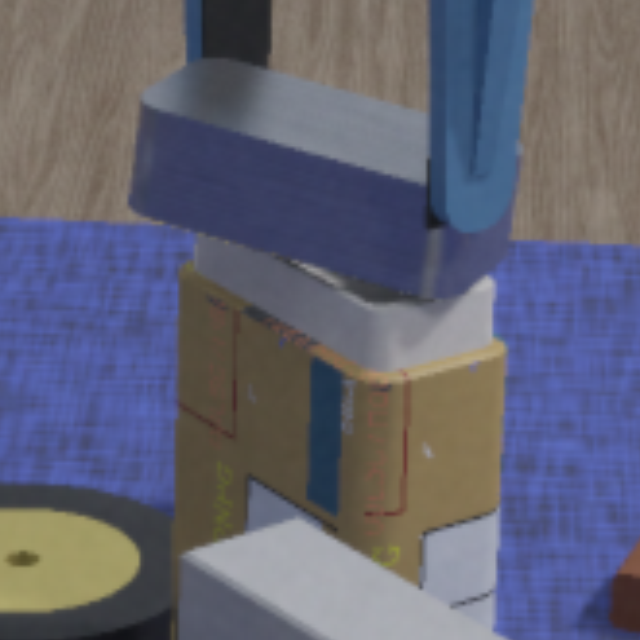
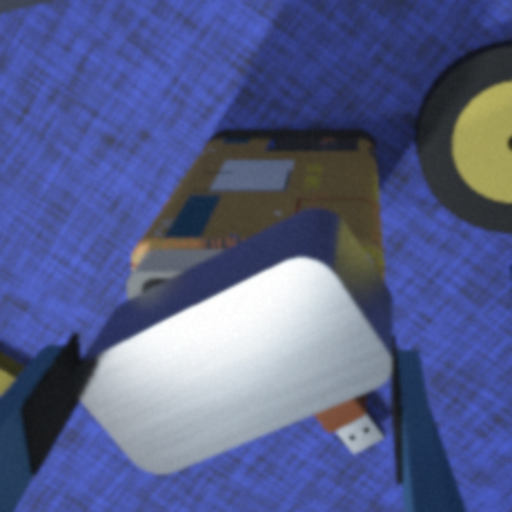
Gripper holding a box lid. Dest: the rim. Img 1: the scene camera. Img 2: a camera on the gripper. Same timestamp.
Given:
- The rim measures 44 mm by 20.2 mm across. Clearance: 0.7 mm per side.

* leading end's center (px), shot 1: [318, 230]
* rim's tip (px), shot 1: [342, 245]
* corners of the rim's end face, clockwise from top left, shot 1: [186, 208], [308, 180], [503, 284], [379, 316]
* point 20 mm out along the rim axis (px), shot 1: [347, 105]
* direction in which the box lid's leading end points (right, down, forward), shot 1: [-0.16, 0.91, 0.38]
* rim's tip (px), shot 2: [251, 323]
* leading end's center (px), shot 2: [247, 312]
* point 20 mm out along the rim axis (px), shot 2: [230, 399]
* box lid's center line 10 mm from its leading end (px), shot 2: [233, 351]
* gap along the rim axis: 3 mm
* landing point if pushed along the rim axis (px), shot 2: [250, 302]
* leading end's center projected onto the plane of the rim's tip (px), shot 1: [317, 251]

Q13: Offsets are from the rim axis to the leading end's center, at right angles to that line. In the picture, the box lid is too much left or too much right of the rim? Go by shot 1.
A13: Too much left

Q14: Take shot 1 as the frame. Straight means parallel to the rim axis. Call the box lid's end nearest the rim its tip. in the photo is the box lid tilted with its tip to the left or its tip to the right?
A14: left

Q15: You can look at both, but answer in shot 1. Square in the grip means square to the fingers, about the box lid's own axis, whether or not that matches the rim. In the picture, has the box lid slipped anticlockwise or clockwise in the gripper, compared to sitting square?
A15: anticlockwise

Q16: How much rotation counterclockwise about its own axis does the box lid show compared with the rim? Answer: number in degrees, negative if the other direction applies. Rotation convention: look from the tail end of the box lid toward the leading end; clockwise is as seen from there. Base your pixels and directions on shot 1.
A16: 30.5

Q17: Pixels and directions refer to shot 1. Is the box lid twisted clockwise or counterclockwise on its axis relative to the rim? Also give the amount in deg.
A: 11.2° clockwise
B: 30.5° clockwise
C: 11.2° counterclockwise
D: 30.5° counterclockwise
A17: D

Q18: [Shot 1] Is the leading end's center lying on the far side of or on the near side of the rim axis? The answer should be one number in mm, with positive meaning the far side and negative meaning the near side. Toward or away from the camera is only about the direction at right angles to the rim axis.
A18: -2

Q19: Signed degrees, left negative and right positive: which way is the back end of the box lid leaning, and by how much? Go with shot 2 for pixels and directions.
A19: -2.1°

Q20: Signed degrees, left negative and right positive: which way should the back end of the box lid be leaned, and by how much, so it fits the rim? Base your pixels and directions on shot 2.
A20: +2.1°
